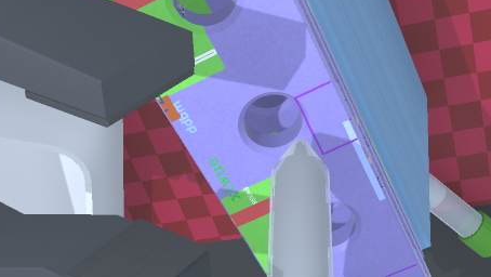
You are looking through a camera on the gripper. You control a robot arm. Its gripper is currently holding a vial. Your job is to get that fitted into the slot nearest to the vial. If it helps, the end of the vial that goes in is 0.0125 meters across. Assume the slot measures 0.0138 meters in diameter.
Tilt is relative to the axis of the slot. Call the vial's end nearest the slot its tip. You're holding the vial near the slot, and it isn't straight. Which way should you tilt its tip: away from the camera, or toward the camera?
away
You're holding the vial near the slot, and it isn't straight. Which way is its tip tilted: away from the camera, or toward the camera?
toward
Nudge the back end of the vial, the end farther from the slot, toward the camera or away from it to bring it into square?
Toward the camera
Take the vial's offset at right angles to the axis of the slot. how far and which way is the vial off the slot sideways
5 mm right
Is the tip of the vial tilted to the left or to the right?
The tip is tilted to the right.
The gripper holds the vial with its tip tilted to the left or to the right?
The tip is tilted to the right.
